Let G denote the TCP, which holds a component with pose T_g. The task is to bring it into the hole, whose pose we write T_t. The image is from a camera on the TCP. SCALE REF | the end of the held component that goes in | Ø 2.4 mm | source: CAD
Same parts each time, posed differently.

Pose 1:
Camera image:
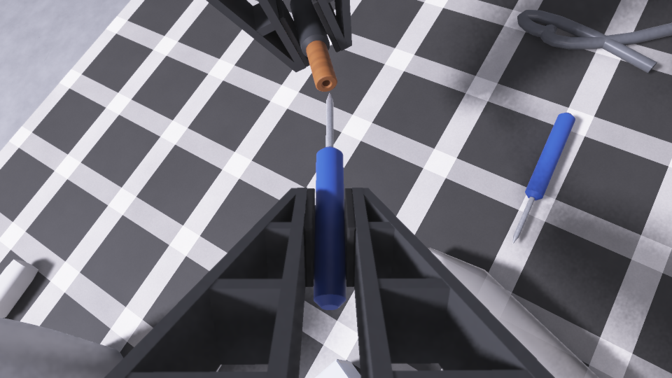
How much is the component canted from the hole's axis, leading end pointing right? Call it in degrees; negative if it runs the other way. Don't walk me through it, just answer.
11.8

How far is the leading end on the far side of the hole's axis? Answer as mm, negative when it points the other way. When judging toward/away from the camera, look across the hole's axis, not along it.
1.4
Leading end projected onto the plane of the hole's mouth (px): (327, 86)
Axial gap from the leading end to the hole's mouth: 3.0 mm

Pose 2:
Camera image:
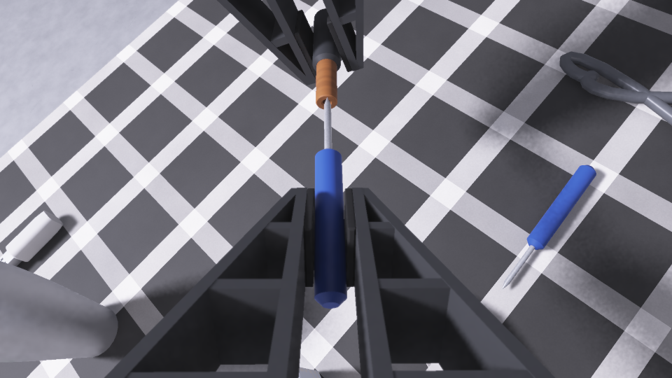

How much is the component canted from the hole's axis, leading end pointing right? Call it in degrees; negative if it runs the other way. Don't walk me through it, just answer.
-0.8

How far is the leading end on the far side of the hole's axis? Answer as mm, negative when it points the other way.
-2.8
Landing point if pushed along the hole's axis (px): (327, 97)
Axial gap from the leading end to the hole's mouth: 0.2 mm

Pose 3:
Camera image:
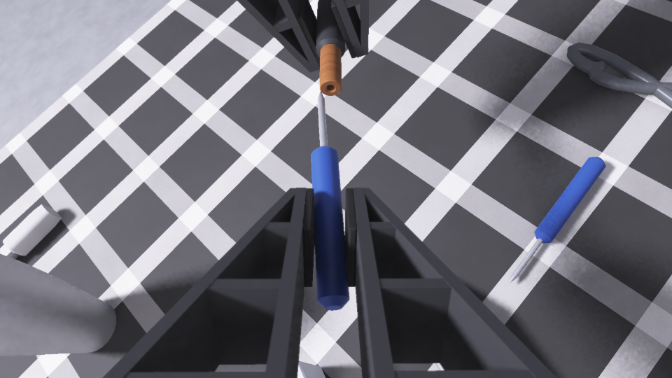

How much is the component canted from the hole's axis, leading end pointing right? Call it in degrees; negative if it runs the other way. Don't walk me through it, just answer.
-3.4

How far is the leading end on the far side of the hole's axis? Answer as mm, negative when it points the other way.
0.0
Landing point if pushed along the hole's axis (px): (320, 88)
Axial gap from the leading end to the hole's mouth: 1.3 mm

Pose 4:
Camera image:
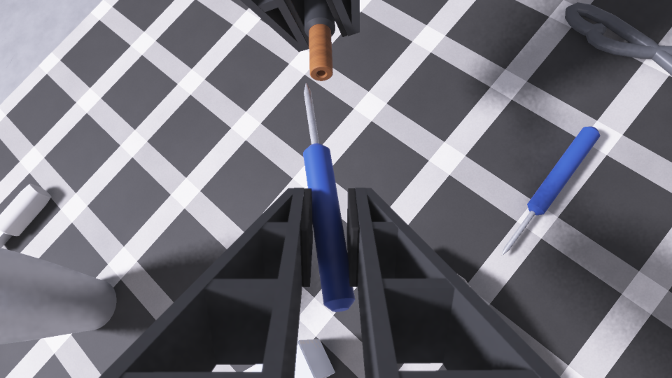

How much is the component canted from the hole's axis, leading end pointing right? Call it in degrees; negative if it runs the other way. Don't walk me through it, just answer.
-6.3

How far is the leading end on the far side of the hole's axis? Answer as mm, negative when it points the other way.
2.5
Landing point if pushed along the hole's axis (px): (306, 79)
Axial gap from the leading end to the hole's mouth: 1.8 mm

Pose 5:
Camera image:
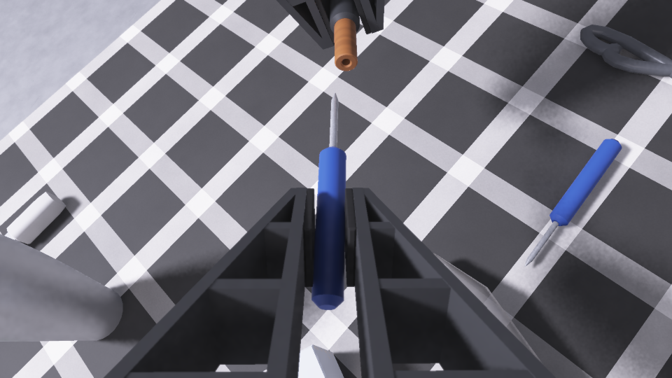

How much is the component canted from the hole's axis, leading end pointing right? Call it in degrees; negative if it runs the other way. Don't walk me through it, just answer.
1.9

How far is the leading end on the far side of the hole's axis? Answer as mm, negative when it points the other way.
8.2
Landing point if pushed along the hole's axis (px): (335, 81)
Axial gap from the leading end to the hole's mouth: 5.6 mm

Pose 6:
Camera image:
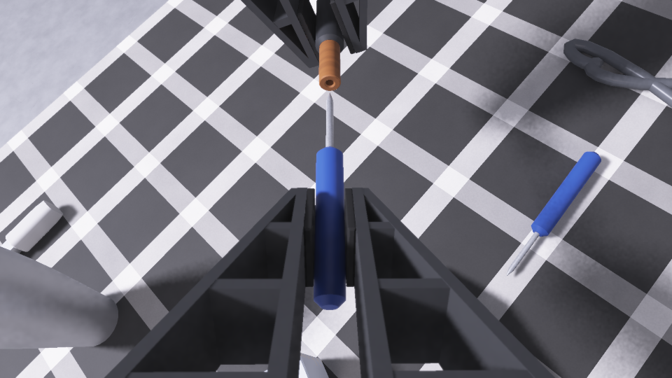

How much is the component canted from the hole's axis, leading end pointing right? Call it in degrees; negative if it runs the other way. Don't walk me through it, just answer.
0.0

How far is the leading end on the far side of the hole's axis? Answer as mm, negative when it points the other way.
0.0
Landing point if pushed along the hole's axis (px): (329, 83)
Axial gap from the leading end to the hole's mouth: 4.5 mm

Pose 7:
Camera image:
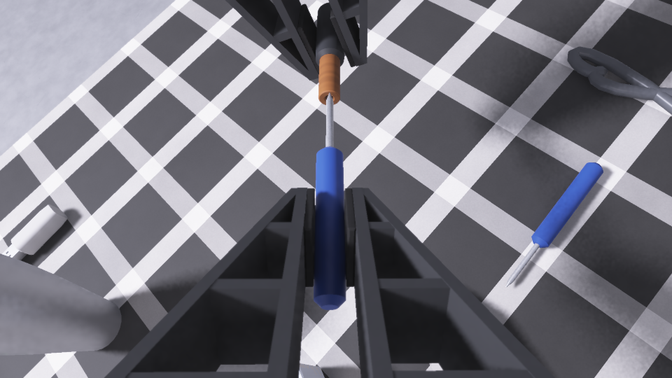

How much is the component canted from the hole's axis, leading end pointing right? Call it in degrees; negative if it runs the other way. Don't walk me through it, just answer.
-0.7

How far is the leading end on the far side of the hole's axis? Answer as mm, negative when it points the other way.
-3.0
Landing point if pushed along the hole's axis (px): (329, 92)
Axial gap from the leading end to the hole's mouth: 0.2 mm

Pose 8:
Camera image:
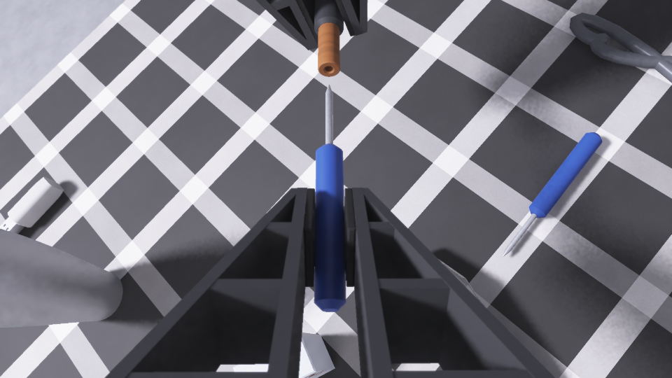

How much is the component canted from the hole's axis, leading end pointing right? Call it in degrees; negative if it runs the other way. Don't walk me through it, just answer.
-0.2

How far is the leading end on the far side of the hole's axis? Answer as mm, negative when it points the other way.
-0.1
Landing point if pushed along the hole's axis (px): (329, 69)
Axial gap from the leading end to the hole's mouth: 6.6 mm
